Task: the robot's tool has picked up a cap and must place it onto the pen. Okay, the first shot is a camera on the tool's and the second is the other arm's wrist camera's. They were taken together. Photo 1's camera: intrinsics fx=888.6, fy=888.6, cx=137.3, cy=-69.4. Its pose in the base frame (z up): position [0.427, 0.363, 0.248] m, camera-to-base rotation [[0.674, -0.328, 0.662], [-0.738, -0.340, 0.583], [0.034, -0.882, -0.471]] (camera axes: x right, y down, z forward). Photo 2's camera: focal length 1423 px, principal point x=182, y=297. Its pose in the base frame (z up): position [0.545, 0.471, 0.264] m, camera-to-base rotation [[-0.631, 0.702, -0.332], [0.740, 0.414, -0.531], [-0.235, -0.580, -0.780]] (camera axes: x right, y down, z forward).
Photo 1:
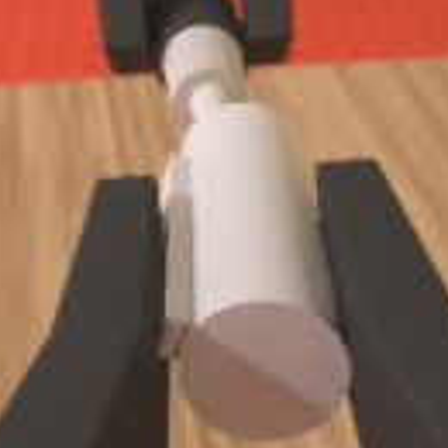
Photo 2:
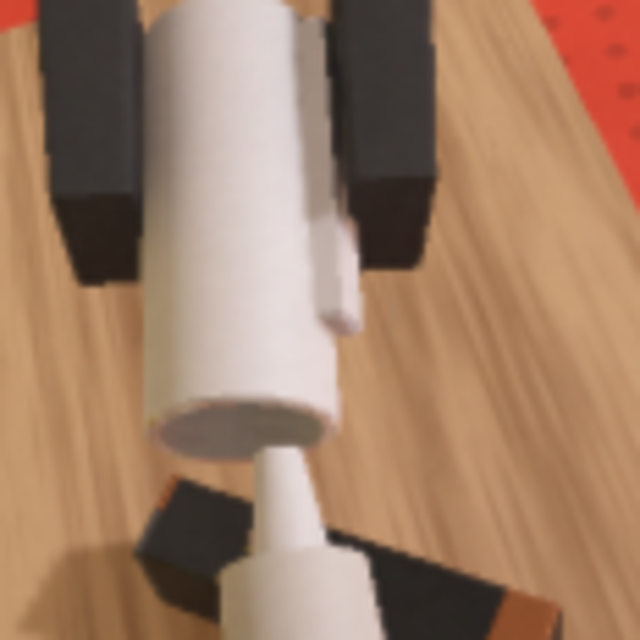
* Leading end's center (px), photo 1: x=241, y=155
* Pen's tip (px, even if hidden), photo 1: x=218, y=135
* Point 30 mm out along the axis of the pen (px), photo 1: x=249, y=272
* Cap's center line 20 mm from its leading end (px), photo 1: x=250, y=244
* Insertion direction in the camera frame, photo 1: [-0.03, -0.29, 0.96]
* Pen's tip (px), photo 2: x=277, y=454
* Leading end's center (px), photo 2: x=241, y=434
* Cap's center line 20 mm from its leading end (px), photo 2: x=234, y=228
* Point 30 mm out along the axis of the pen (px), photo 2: x=236, y=150
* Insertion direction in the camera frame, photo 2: [0.10, 0.89, -0.44]
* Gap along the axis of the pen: 2.9 mm
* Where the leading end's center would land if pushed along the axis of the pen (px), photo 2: x=245, y=465
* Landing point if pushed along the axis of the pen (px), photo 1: x=238, y=144
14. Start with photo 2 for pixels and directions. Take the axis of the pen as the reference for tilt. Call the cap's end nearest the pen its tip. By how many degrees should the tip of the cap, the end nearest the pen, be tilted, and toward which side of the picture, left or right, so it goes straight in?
5° to the right
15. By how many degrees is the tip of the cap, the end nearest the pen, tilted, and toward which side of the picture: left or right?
5° to the left
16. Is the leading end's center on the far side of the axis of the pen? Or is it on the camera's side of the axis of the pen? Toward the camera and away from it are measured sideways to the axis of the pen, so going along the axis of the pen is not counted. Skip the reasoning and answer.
Far side
